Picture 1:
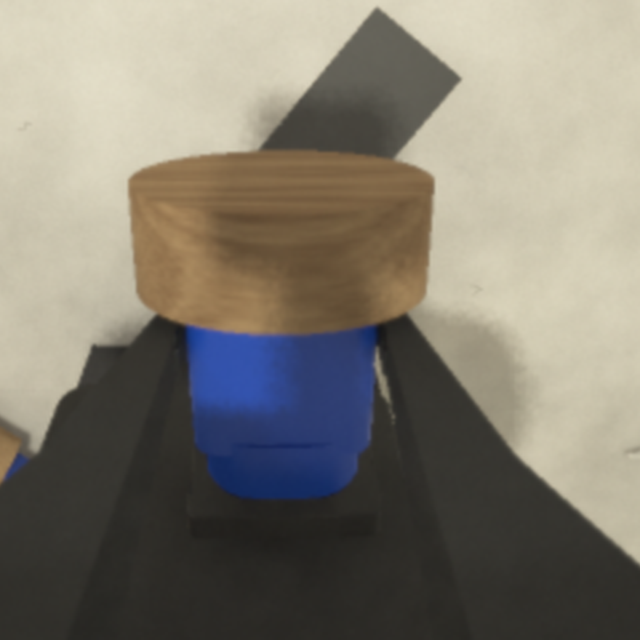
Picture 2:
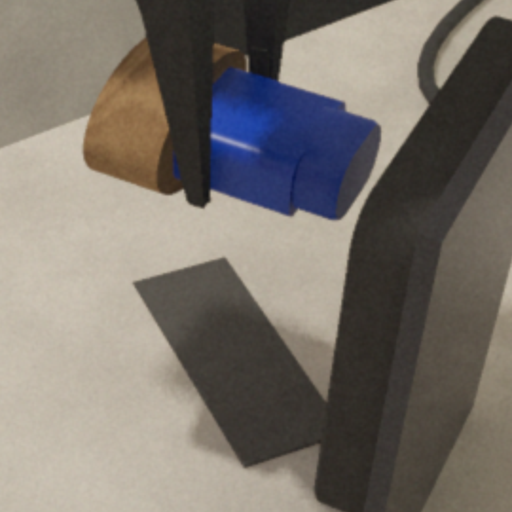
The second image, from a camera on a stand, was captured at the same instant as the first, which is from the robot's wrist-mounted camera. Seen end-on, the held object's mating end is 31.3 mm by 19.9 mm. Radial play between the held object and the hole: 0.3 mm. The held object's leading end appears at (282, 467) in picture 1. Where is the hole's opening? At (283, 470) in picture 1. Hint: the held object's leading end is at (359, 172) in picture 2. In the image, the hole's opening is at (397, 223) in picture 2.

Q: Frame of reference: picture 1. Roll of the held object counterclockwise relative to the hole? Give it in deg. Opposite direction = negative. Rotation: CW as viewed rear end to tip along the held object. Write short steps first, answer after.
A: Across its tip, its midline runs from (212, 467) to (352, 466)
Matched to the hole, that would run from (212, 468) to (352, 465)
So it's rolled about 1° clockwise
=> -1
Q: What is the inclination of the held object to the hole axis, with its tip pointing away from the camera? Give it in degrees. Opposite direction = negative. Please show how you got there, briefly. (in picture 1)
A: Tip at (282, 467)
50 mm back along its center line: (281, 259)
If it were straight, that would be at (281, 259)
The difference has a component of 0.0 px farther from the camera
At about 2.46 px/mm, that's 0.0 / 2.46 = 0.0 mm
Its rear end leans asin(0.0 / 50) = 0° that way
=> 0
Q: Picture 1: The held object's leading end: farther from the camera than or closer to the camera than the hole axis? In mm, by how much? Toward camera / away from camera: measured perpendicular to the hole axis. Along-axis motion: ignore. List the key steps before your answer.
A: Picture 1: tip at (282, 467), hole at (283, 470)
Picture 2: tip at (359, 172), hole at (397, 223)
Let g be the gap along the axis, d the offset away from picture 1's camera, and s the offset to the right in picture 1
s ≈ -0.1 mm
In picture 1 it looks 0.6 mm out along the axis: 0.74 g + 0.67 d = 0.6
In picture 2 it looks 13.2 mm out along the axis: 0.98 g - 0.13 d - 0.15 s = 13.2
Solving: g = 11.8 mm, d = -12.2 mm
=> closer, 12.2 mm
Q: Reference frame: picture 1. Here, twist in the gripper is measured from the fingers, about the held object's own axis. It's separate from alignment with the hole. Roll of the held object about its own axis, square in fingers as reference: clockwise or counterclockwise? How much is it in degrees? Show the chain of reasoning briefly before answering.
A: Across its tip, its midline runs from (212, 467) to (352, 466)
Square in the fingers, that would run from (212, 466) to (352, 467)
So it's rolled about 1° counterclockwise
=> counterclockwise, 1°
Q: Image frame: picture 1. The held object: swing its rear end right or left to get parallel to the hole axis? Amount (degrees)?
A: 0°
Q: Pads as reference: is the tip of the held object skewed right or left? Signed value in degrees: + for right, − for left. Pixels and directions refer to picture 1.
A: 0
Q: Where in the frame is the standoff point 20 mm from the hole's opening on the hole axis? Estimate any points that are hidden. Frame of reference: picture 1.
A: (282, 404)
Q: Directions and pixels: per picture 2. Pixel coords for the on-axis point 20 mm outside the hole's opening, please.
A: (325, 199)
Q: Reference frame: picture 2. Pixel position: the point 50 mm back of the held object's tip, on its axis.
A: (183, 115)
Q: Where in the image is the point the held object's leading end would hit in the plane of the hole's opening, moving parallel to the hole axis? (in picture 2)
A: (403, 186)
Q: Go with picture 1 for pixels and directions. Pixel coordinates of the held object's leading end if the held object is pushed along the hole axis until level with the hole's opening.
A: (283, 506)
